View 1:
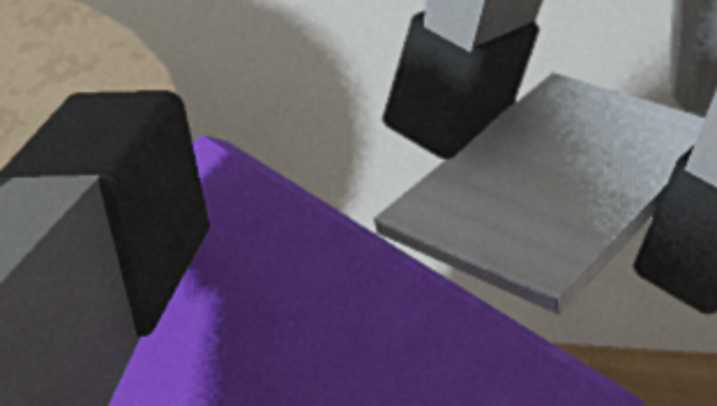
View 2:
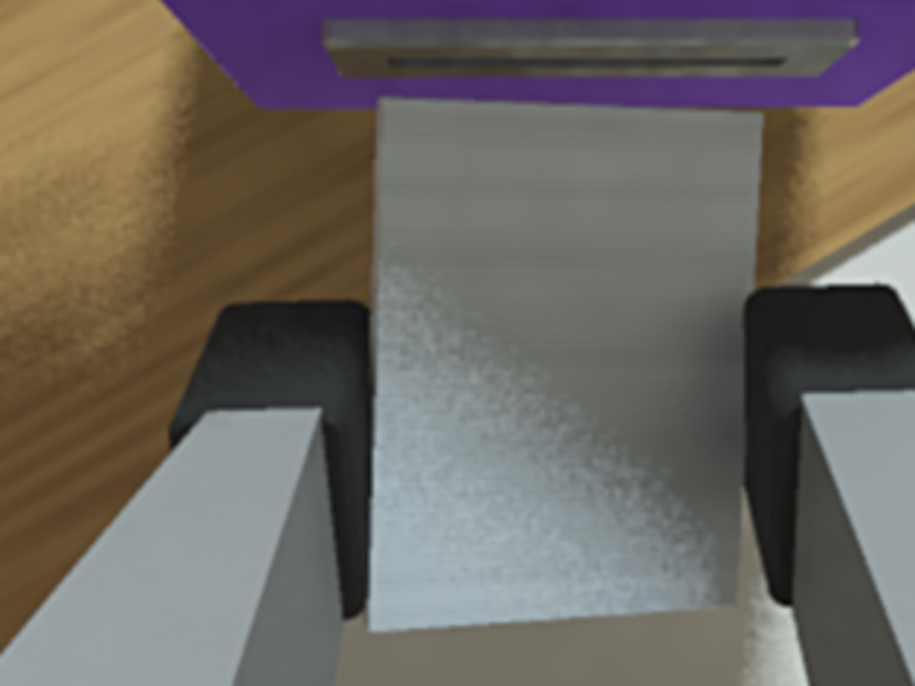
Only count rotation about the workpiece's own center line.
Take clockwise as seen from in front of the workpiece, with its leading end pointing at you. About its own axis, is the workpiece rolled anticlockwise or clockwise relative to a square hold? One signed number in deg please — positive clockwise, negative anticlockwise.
-17
